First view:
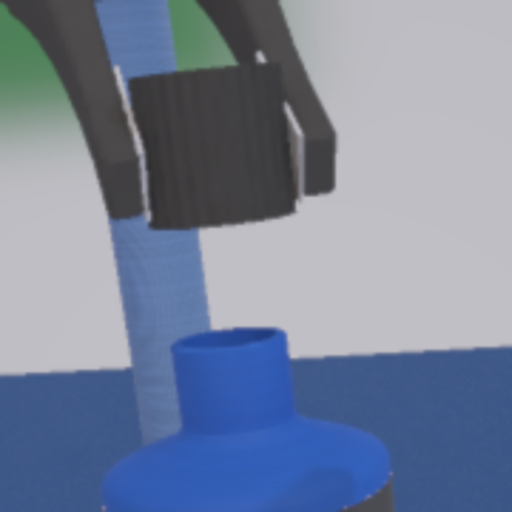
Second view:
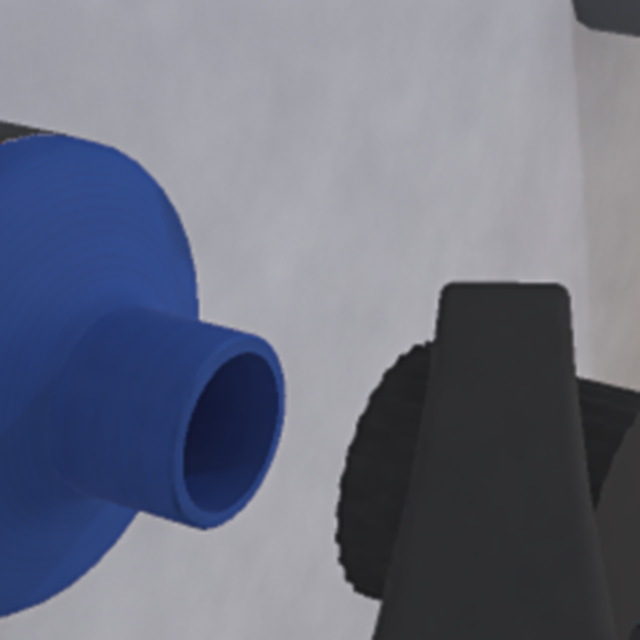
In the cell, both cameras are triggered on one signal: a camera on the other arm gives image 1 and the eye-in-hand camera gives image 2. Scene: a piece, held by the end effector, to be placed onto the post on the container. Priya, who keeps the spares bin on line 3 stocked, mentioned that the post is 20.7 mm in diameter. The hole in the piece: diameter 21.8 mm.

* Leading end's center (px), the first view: [222, 220]
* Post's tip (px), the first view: [228, 337]
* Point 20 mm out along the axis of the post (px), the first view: [214, 222]
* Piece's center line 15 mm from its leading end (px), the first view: [211, 129]
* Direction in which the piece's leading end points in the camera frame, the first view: [0.10, 0.94, 0.32]
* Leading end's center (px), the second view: [403, 468]
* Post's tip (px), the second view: [232, 432]
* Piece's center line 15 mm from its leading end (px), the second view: [542, 506]
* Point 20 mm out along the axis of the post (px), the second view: [402, 480]
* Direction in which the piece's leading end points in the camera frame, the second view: [-0.91, -0.20, 0.36]
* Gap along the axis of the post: 20.2 mm
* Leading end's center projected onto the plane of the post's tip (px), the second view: [231, 420]
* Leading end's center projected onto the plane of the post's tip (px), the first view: [236, 336]

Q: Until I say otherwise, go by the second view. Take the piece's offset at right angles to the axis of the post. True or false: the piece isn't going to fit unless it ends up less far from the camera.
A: False

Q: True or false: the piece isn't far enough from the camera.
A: True

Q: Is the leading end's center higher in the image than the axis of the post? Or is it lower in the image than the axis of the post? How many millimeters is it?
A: 1.1 mm higher

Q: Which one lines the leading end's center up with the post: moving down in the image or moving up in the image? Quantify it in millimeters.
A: 1.1 mm down

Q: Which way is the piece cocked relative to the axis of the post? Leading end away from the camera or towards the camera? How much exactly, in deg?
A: 0°
